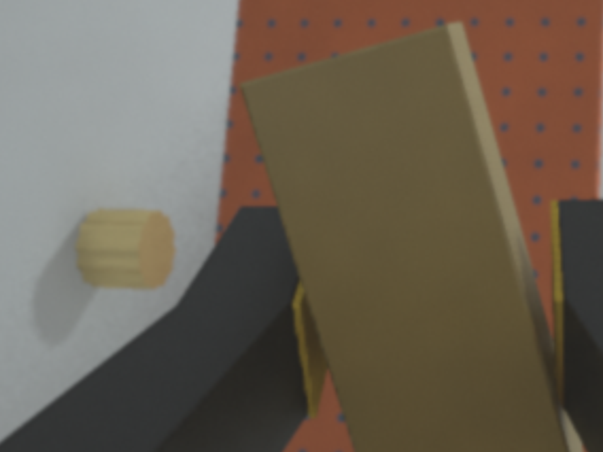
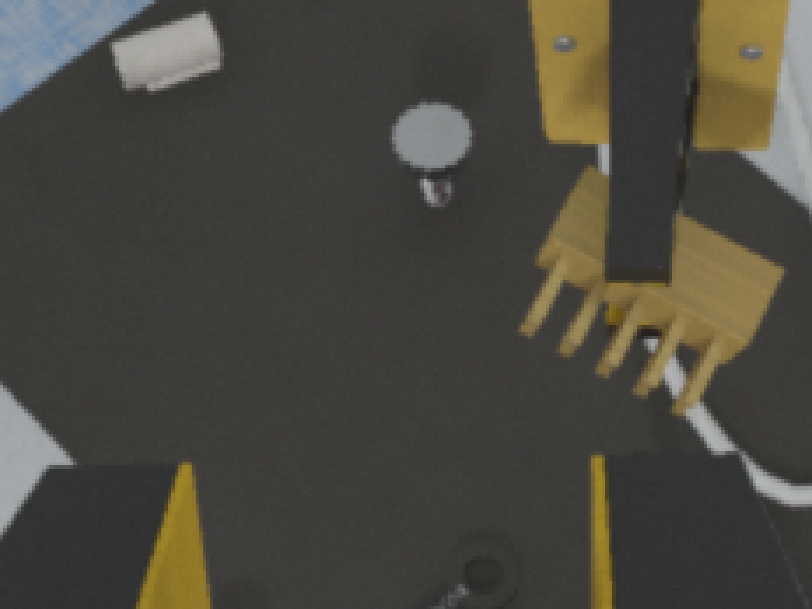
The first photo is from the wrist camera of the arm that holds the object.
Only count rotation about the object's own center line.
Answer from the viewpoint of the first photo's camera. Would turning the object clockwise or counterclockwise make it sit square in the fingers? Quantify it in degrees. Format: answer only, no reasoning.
14° clockwise
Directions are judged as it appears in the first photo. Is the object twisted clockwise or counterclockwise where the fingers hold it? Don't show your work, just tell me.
Counterclockwise
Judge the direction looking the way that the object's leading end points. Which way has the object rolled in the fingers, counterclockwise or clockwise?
Counterclockwise
